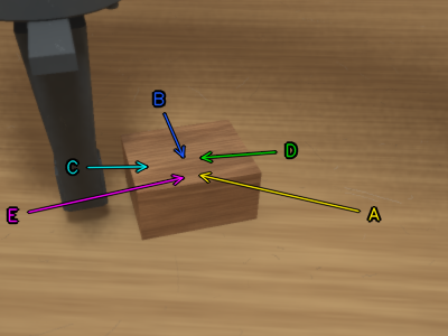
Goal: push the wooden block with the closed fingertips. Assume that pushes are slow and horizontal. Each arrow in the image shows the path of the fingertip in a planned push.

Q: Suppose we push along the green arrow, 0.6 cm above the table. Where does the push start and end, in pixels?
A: From (275, 152) to (202, 157)

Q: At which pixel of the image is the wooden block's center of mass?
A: (187, 176)

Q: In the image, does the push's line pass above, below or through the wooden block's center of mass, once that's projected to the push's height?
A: Above it

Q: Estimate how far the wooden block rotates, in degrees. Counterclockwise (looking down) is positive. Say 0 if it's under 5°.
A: 24
